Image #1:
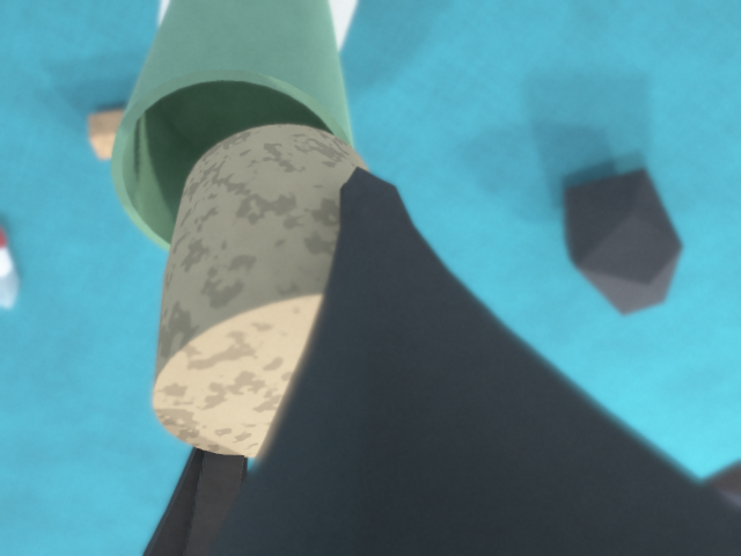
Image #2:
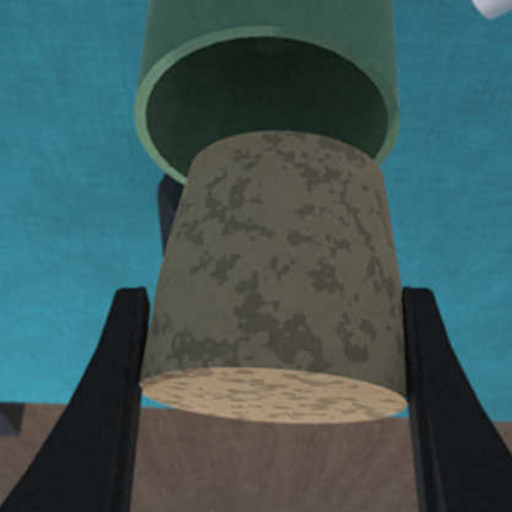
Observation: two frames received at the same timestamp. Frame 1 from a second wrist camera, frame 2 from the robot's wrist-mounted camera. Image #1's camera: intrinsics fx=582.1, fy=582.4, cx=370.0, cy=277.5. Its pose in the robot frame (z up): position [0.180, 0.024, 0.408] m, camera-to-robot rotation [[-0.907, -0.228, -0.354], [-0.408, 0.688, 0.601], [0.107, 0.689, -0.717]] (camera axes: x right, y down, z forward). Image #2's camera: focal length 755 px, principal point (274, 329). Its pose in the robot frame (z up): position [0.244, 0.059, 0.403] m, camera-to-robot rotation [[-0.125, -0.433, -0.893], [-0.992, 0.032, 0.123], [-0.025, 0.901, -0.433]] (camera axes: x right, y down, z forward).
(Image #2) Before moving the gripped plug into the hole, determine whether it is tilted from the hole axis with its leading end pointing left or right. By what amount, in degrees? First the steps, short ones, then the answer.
Leading end at (286, 182)
20 mm back along its center line: (276, 332)
If it were straight, that would be at (283, 322)
The difference has a component of 6.3 px left
At about 8.42 px/mm, that's 6.3 / 8.42 = 0.7 mm
Its rear end leans asin(0.7 / 20) = 2° that way, so its leading end points right
Answer: right, 2 degrees
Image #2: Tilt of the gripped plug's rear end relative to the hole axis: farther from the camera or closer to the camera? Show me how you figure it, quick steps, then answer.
Leading end at (286, 182)
20 mm back along its center line: (276, 332)
If it were straight, that would be at (283, 322)
The difference has a component of 11.7 px farther from the camera
At about 3.67 px/mm, that's 11.7 / 3.67 = 3.2 mm
Its rear end leans asin(3.2 / 20) = 9° that way, so its leading end points closer to the camera
Answer: farther
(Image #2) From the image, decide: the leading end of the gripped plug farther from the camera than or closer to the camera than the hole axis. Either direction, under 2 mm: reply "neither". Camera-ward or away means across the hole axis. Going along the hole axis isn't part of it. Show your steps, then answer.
Image #2: leading end at (286, 182), hole at (266, 130)
Image #1: leading end at (280, 203), hole at (239, 185)
Let g be the gap along the axis, d the offset away from image #2's camera, and s the offset to the right in image #2
s ≈ 2.7 mm
In image #2 it looks 6.4 mm out along the axis: 0.76 g + 0.65 d - 0.01 s = 6.4
In image #1 it looks 5.6 mm across the axis (right is positive): 0.95 d + 0.33 s = 5.6
Solving: g = 4.2 mm, d = 5.0 mm
Answer: farther
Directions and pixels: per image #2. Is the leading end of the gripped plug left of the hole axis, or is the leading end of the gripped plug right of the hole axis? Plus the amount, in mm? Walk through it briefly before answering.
Leading end at (286, 182), hole at (266, 130)
Gap along the axis ≈ 4.3 mm
Pushed straight in, it lands at (287, 156)
Its miss has a component of 21.1 px right
Scale that way ≈ 7.83 px/mm
Offset = 21.1 / 7.83 = 2.7 mm
Answer: right, 2.7 mm
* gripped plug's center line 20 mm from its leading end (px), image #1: (302, 324)
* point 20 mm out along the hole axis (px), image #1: (229, 287)
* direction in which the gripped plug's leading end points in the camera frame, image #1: [-0.22, -0.76, 0.62]
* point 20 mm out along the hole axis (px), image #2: (261, 269)
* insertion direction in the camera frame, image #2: [0.02, -0.90, 0.43]
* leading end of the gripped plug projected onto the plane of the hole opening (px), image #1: (280, 184)
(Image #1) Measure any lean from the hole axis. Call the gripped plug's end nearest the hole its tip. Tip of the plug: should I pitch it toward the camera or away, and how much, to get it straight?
Away, 6°
